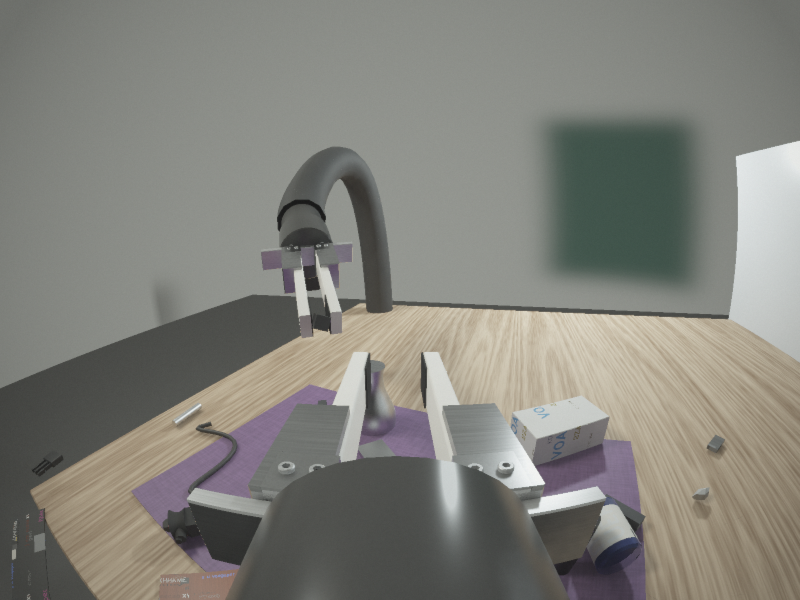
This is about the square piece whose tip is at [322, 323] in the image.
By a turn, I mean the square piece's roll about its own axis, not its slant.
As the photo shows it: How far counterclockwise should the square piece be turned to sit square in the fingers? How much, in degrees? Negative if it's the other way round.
20
